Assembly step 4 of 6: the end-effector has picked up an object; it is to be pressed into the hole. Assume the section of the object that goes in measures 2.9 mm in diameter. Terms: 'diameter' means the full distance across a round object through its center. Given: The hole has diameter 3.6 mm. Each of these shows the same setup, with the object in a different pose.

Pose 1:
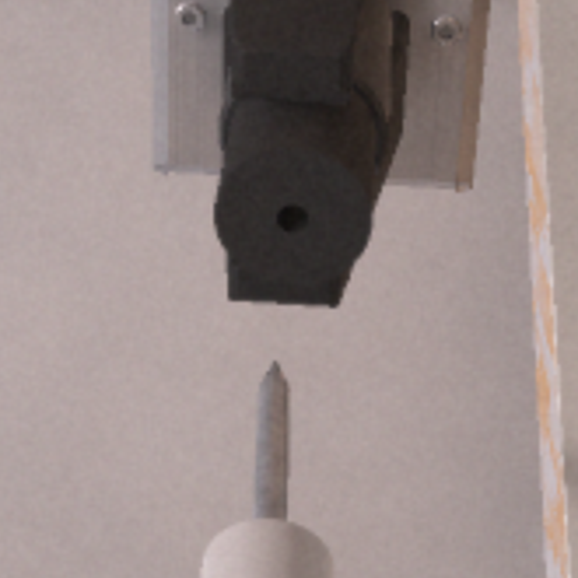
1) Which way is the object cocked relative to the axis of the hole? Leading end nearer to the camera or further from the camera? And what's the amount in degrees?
0°
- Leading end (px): x=275, y=362
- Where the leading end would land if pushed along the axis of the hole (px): x=292, y=217

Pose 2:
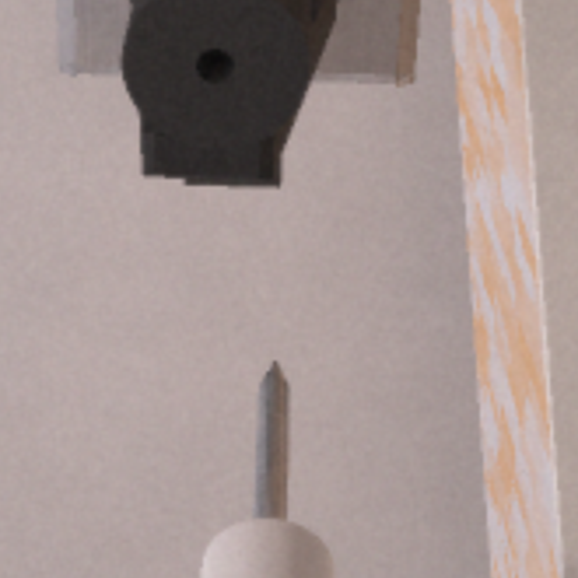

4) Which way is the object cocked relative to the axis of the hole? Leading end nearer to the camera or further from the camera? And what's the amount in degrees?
0°
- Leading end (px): x=275, y=362
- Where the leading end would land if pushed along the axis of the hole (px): x=276, y=310
